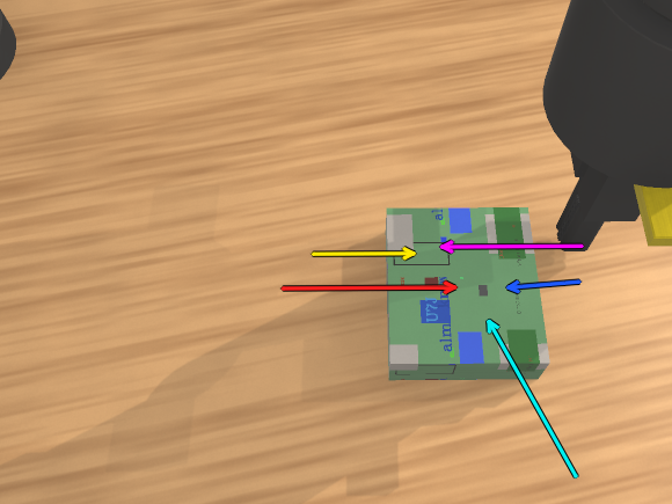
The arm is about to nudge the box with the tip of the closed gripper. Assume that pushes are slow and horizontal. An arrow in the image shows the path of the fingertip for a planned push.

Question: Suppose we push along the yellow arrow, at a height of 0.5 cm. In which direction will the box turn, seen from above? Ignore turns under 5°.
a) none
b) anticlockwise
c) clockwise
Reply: c
